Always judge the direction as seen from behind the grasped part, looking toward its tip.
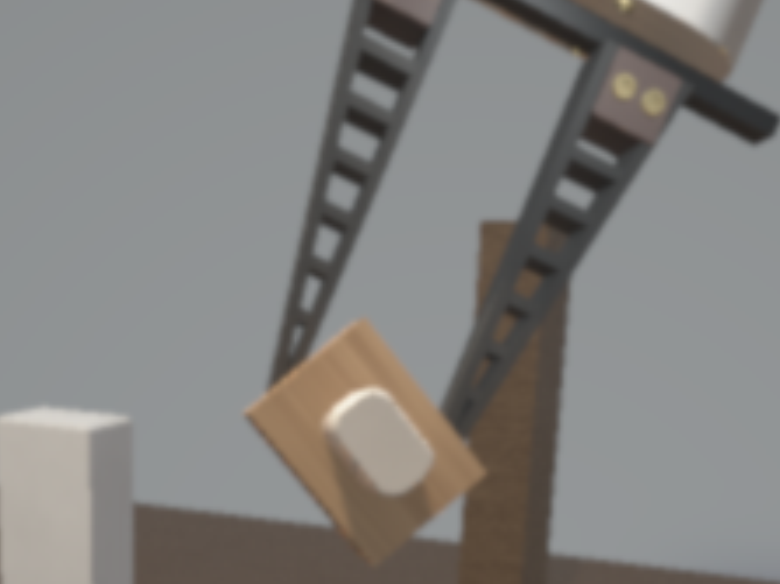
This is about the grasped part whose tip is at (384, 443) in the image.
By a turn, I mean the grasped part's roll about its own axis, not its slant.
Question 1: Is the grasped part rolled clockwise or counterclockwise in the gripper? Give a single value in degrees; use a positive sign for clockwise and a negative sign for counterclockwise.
-27.5
